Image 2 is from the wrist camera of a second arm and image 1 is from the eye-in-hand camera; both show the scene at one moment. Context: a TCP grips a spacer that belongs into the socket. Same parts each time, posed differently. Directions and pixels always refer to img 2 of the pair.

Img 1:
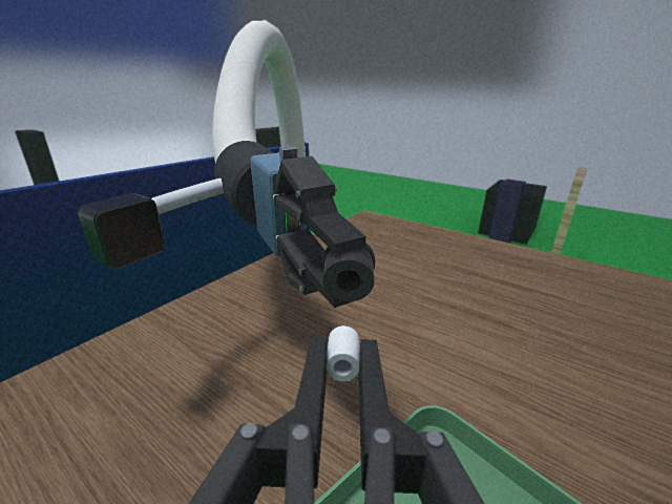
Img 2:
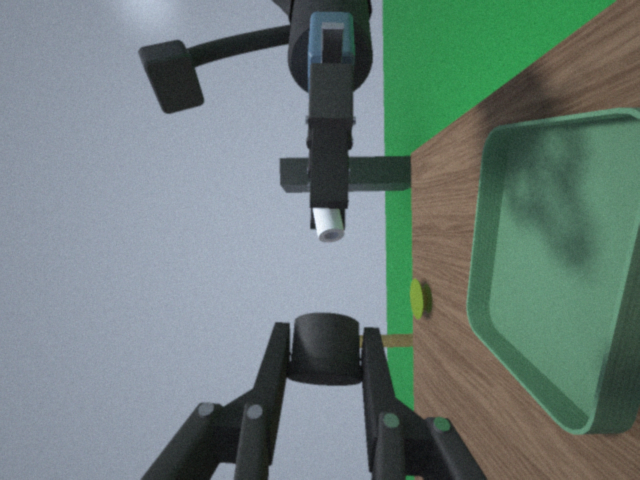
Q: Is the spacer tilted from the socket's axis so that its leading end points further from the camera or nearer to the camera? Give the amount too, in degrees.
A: further, 1°

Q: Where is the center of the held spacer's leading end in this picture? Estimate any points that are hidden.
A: (331,235)

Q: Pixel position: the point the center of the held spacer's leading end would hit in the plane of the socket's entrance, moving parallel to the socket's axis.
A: (327,321)

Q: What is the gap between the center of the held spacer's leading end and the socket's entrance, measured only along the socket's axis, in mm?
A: 45 mm

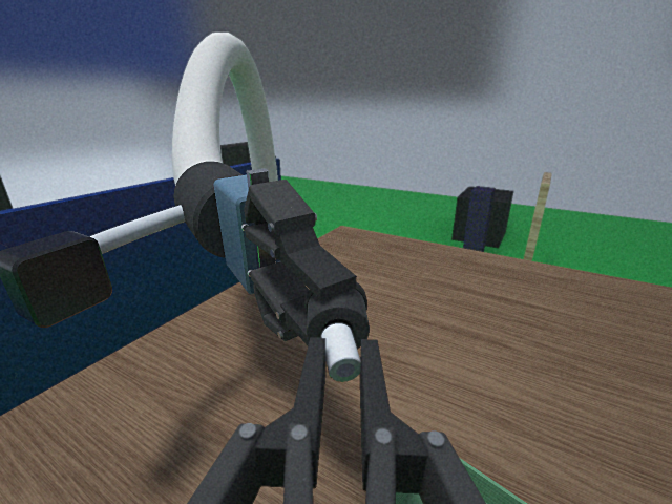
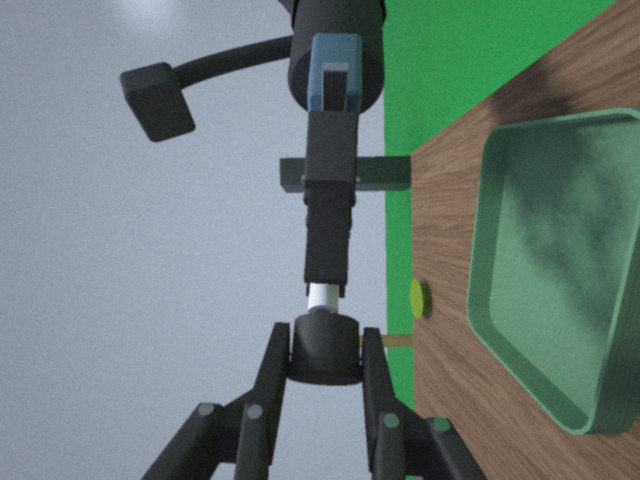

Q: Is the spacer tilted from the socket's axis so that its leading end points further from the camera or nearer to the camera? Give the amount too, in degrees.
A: nearer, 7°

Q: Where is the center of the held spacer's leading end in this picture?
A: (323,312)

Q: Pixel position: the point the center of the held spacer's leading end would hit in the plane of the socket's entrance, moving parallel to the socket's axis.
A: (322,322)

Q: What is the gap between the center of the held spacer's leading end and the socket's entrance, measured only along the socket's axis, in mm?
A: 5 mm
